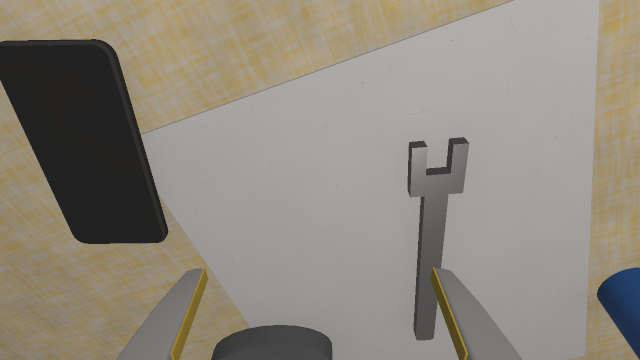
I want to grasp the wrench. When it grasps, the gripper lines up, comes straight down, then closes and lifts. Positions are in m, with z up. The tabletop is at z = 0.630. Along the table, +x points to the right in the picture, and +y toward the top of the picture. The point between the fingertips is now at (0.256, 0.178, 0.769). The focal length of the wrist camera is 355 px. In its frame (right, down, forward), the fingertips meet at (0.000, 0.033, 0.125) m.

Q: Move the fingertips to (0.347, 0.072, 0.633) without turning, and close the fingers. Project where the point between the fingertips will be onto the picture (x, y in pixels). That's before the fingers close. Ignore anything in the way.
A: (428, 246)

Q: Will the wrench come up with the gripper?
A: Yes.

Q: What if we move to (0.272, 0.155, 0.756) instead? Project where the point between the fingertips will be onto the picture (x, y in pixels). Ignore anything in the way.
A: (358, 291)

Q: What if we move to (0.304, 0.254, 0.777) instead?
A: (532, 50)
